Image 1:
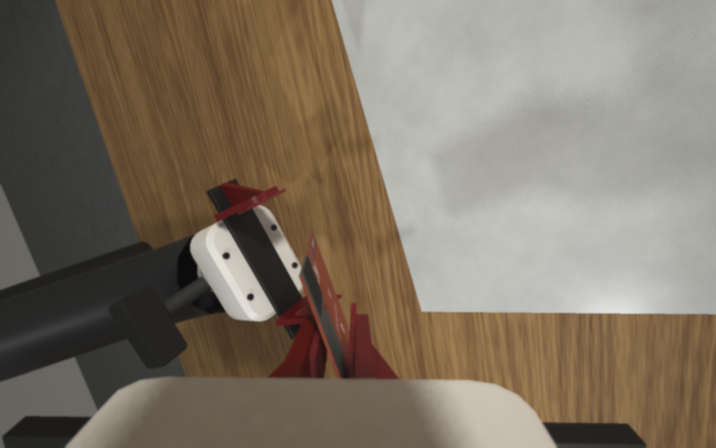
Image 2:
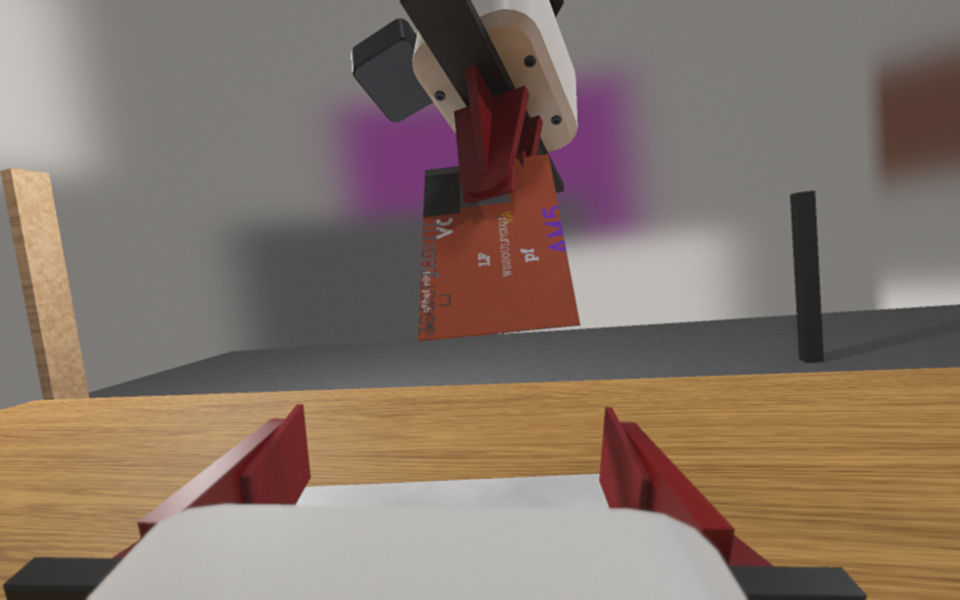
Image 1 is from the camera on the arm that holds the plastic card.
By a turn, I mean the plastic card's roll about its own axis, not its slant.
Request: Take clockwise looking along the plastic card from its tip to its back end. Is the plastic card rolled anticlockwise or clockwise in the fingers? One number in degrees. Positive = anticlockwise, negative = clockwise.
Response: -20
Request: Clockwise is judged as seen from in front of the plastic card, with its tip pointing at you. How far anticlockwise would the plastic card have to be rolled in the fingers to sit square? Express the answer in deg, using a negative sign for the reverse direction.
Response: 20
